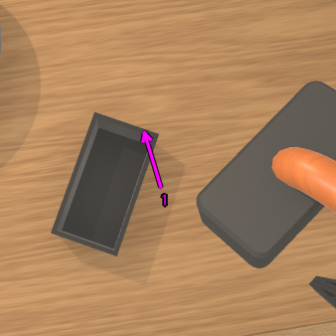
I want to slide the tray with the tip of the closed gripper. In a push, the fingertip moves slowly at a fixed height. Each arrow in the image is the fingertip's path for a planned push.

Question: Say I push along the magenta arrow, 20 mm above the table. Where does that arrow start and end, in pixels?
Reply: From (160, 186) to (144, 133)

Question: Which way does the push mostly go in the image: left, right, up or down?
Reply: up

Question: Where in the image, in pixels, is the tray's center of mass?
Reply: (105, 185)

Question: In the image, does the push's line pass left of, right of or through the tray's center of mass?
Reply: Right of it

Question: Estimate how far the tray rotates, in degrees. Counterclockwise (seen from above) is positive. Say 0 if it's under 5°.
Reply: 13
